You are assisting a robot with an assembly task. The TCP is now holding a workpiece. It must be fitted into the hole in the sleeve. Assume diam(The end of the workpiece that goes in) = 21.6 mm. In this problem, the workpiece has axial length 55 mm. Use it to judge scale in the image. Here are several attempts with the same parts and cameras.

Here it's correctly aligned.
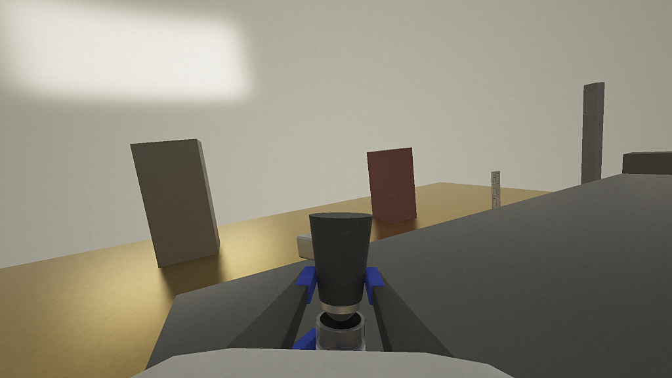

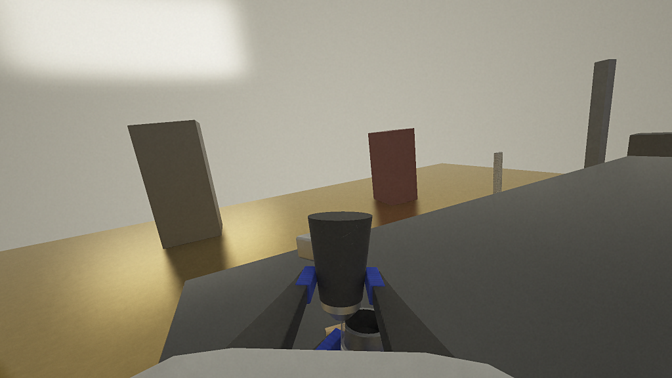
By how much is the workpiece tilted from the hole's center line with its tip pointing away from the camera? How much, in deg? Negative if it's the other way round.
-2

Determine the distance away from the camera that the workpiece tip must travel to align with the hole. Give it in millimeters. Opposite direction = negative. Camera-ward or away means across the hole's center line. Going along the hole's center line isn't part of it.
-2.7
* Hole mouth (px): (366, 320)

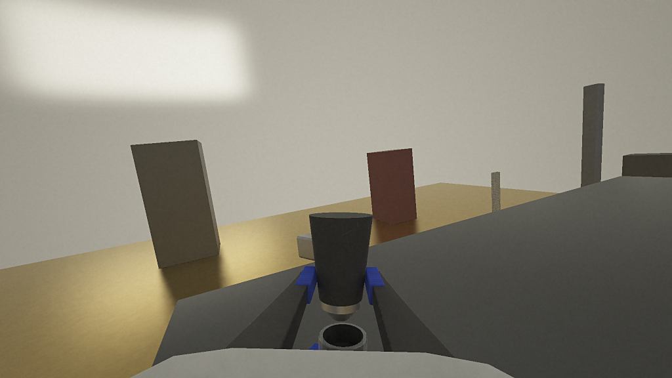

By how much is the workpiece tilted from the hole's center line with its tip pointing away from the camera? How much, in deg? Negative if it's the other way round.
0

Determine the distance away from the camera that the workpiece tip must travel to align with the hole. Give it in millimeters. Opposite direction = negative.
+2.9
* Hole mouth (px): (342, 334)
